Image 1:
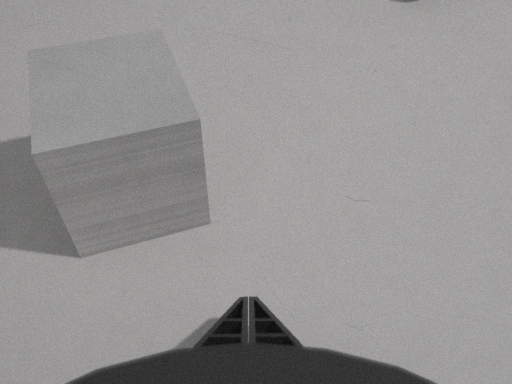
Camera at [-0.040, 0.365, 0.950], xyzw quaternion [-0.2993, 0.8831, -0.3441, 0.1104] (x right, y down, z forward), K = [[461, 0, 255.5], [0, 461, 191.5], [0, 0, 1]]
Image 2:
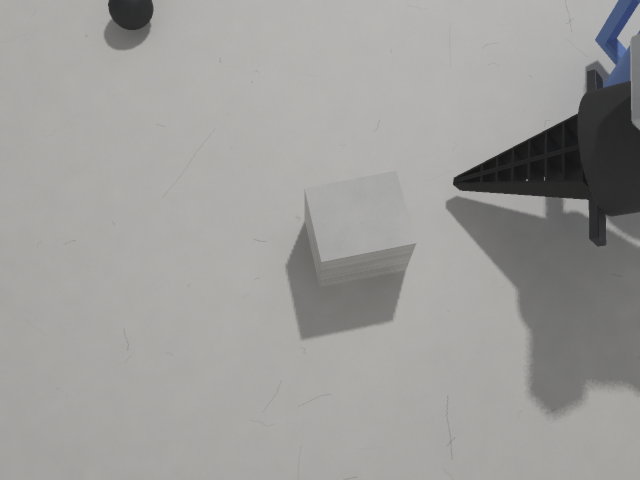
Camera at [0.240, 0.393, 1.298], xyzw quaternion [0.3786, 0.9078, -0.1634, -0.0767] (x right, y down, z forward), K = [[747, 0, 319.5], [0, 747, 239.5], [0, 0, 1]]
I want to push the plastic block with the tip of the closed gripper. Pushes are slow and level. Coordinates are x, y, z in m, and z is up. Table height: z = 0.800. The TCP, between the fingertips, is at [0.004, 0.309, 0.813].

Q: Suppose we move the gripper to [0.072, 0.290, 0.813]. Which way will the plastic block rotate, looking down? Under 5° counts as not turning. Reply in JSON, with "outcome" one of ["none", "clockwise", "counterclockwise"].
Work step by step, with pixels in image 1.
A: The push goes from [248, 311] to [145, 185].
In image 1, it goes mostly up.
The center of mass is at [122, 140]. Projected to the push's height, it's at [129, 165].
The push's line passes through the center of mass.
Pushing up, through the center of mass, slides it with almost no turn.
Answer: {"outcome": "none"}

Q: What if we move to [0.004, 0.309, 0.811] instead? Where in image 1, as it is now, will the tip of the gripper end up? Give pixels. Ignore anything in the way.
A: [248, 314]

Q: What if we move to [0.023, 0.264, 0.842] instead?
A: [286, 149]

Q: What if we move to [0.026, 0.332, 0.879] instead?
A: [98, 182]

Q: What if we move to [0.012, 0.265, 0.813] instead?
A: [302, 219]
